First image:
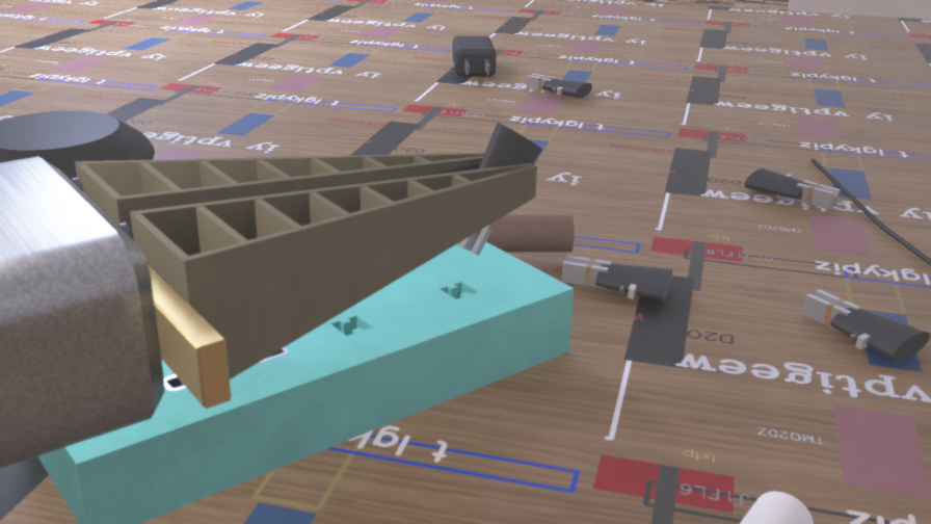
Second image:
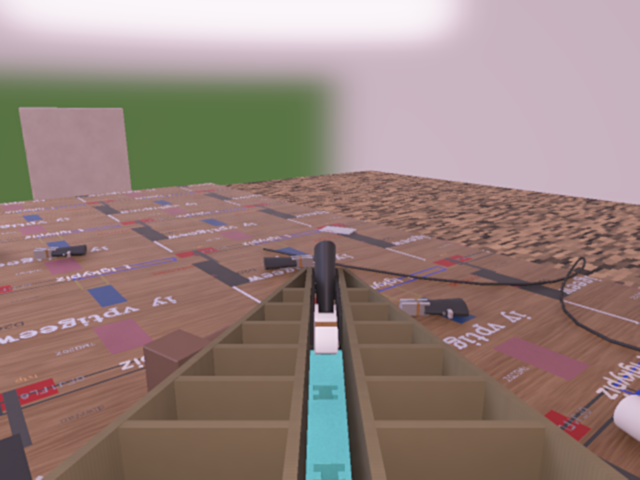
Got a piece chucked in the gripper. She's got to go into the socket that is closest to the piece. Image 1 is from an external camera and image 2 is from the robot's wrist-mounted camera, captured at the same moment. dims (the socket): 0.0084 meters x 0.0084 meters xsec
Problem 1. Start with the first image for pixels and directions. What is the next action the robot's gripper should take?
Swing the piece's top 26.3° left and 21.8° toward the camera, pivoting on its leading end. Shift the piece 1.1 mm left and 0.7 mm toward the camera. Then push it straight in.
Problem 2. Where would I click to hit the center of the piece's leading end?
(463, 247)
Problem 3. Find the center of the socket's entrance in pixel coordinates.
(459, 290)
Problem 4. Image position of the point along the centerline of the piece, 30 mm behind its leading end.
(509, 157)
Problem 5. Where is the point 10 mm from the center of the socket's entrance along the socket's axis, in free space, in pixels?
(459, 260)
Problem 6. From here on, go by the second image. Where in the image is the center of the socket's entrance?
(325, 392)
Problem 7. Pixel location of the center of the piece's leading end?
(325, 354)
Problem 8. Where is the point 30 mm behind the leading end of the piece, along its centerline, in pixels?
(325, 268)
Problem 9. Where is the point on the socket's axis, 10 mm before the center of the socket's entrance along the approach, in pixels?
(325, 366)
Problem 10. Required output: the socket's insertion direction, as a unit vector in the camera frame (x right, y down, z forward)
[0.00, 0.97, 0.26]
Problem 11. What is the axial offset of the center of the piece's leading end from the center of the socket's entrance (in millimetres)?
13.7 mm
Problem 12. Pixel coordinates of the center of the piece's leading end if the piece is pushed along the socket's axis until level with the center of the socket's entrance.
(325, 389)
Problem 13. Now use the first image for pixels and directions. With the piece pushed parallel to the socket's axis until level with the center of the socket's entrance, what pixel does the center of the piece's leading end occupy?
(462, 289)
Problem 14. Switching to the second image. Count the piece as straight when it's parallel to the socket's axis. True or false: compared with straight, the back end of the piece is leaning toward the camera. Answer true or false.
false
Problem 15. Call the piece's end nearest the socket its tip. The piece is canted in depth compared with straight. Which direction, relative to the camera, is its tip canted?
Toward the camera
